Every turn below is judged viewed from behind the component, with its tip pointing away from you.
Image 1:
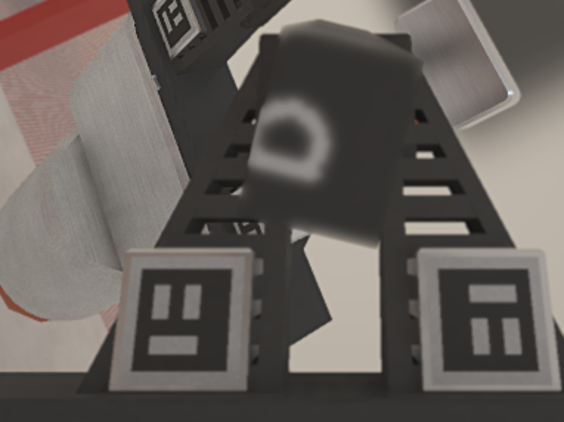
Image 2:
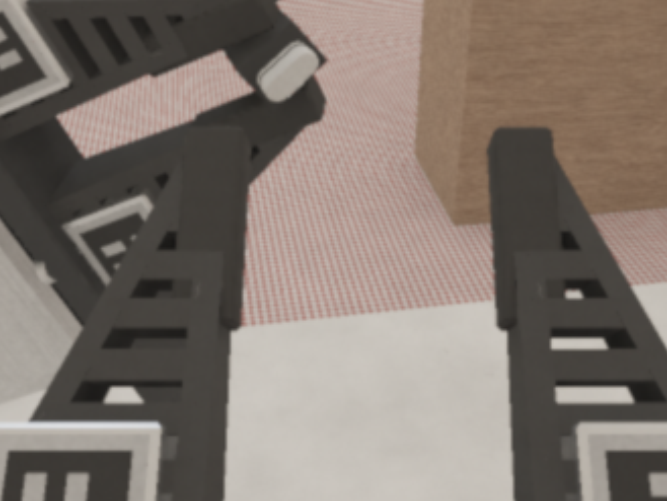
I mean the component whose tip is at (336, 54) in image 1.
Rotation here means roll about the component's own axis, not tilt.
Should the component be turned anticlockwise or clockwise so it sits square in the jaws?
Anticlockwise
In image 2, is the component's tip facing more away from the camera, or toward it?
Toward
